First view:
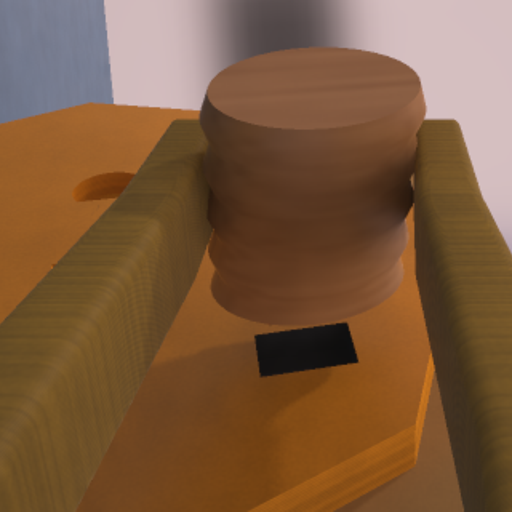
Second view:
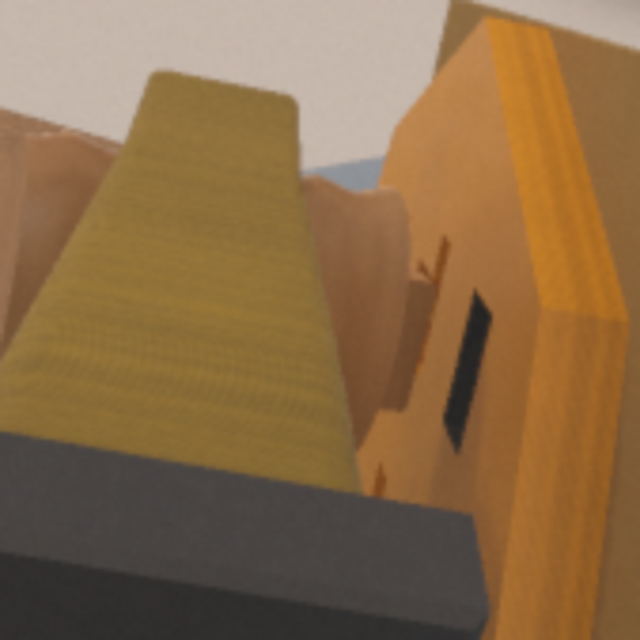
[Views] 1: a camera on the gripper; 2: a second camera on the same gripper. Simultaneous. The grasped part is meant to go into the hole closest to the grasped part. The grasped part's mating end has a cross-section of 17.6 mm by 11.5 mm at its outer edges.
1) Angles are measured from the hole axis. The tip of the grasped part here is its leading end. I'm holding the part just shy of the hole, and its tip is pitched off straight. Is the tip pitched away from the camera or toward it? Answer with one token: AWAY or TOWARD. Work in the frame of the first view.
AWAY
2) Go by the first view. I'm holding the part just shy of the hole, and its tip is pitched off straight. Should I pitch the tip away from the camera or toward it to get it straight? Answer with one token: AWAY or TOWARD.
TOWARD
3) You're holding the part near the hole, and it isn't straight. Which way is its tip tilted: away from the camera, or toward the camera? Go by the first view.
away
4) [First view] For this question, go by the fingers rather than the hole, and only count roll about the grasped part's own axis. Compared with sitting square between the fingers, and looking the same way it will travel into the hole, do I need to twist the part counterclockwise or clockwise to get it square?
clockwise
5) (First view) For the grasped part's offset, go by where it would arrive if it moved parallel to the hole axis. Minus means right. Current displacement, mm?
-1.0 mm
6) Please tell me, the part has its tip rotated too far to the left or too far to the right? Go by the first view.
Too far to the left.
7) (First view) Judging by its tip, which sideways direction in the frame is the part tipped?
Left
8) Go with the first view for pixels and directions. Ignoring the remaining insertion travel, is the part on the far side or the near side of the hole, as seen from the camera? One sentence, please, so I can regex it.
It is on the far side.
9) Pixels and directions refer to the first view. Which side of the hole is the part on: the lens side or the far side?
the far side
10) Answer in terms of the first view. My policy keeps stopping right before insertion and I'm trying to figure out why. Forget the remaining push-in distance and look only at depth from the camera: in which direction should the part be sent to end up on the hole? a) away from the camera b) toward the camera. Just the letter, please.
b
